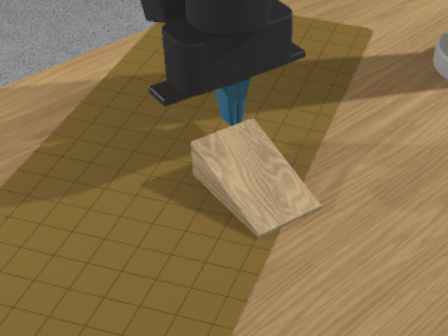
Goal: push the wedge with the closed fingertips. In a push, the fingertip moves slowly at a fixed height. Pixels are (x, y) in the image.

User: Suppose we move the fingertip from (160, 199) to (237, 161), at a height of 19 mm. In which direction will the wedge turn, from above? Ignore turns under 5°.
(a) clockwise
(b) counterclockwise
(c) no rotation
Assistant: a
